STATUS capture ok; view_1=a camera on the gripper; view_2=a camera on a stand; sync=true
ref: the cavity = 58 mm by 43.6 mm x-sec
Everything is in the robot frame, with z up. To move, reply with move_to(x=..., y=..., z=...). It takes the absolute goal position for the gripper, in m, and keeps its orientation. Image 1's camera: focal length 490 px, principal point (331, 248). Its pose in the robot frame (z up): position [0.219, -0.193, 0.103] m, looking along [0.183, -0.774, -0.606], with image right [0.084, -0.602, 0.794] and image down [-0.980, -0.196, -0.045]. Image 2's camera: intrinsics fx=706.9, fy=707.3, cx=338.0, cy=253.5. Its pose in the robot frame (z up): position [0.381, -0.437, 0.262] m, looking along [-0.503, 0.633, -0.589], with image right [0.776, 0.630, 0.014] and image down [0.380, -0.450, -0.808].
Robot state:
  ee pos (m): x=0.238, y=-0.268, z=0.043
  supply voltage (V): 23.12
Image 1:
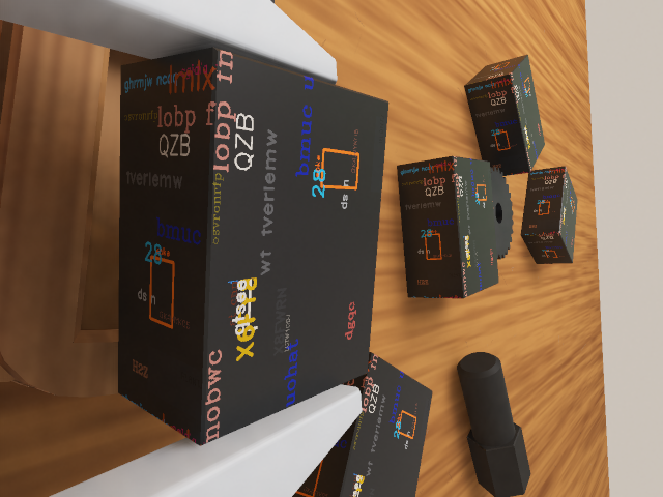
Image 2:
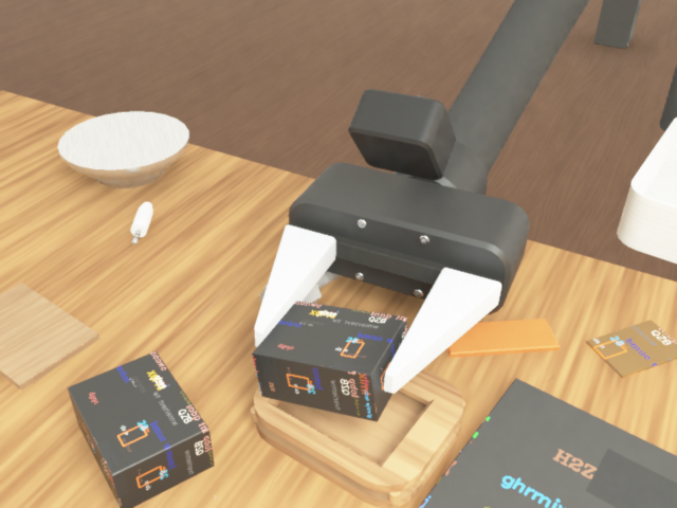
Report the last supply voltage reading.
23.12 V

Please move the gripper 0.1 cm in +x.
move_to(x=0.239, y=-0.268, z=0.043)

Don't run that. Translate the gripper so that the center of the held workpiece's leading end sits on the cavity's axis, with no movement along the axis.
move_to(x=0.247, y=-0.268, z=0.043)
